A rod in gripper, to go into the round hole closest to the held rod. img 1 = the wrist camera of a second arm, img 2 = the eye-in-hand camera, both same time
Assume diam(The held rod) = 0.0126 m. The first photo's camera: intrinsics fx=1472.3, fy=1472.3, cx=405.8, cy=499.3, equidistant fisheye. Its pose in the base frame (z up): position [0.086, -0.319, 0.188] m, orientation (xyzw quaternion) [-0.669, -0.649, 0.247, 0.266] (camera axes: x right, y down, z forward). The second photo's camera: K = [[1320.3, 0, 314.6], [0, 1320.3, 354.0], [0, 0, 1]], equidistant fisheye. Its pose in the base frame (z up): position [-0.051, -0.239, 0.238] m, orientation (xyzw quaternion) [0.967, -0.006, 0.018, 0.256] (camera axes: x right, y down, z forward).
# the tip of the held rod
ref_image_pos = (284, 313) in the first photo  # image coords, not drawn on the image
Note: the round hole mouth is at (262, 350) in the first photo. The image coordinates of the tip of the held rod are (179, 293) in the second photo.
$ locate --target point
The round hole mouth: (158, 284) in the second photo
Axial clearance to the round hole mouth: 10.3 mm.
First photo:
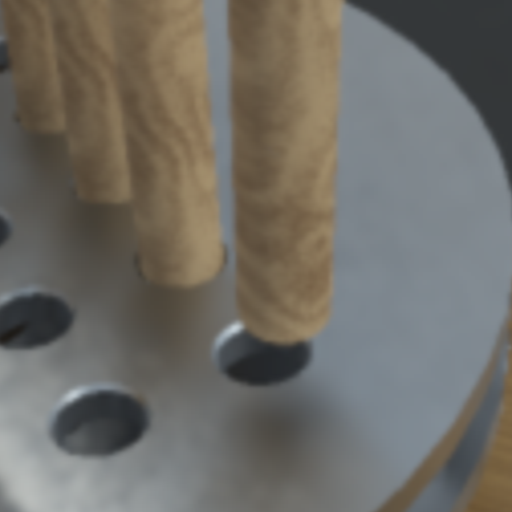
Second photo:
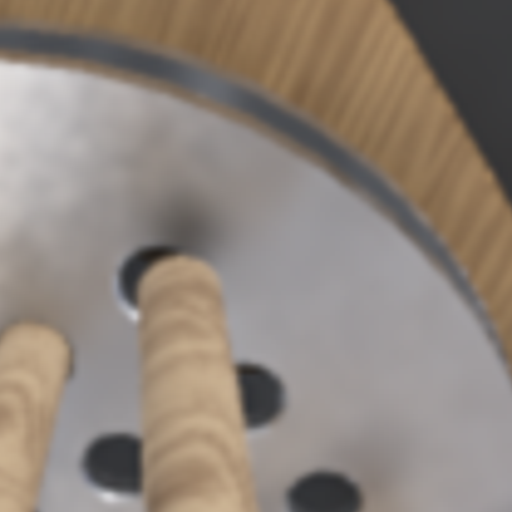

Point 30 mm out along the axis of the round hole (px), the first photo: (250, 174)
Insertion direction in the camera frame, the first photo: [-0.01, 0.68, 0.74]
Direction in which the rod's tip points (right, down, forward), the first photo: [-0.06, 0.61, 0.79]
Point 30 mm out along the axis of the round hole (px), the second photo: (144, 381)
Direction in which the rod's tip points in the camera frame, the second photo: [-0.13, -0.45, 0.88]
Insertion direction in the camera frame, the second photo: [-0.04, -0.49, 0.87]
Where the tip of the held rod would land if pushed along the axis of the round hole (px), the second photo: (183, 263)
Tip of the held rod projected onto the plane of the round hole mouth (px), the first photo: (287, 370)
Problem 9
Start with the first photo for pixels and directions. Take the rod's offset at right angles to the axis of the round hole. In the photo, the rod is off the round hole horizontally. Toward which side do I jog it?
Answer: The left side
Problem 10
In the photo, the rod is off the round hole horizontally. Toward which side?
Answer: The right side
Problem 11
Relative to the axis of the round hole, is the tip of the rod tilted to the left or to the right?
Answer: Left
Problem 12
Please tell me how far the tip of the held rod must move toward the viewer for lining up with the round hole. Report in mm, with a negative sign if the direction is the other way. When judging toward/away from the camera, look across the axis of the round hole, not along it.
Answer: -4
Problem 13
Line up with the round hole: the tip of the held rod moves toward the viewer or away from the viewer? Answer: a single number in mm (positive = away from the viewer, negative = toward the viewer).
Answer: +4
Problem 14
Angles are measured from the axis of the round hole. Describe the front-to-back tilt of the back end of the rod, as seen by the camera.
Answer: Leaning toward the camera
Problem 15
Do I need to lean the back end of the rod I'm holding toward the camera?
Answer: No.
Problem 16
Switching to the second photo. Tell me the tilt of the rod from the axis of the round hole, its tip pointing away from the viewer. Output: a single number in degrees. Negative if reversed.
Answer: +3
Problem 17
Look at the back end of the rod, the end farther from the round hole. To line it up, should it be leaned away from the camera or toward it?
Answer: Away
